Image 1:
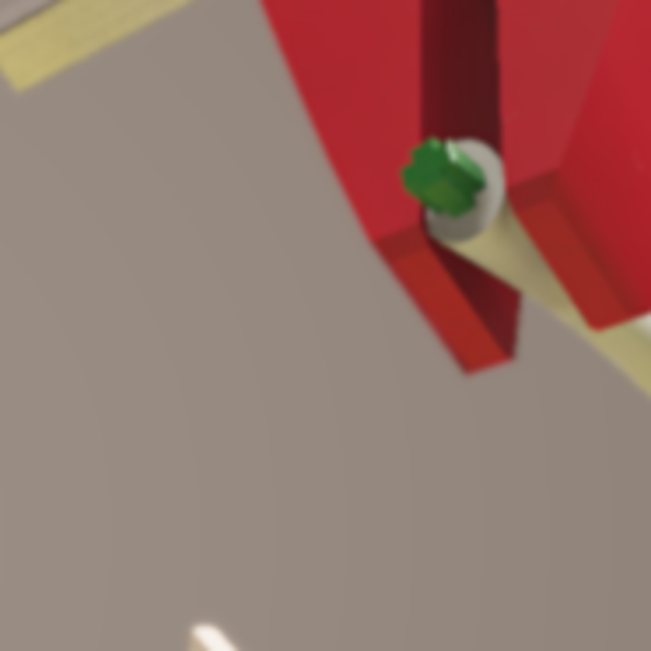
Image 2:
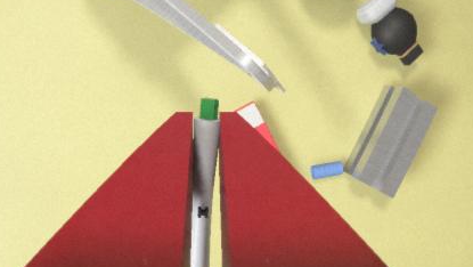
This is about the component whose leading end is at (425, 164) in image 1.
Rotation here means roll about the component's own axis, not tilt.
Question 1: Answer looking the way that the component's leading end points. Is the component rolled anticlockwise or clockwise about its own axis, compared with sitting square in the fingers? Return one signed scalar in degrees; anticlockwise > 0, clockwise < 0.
-6
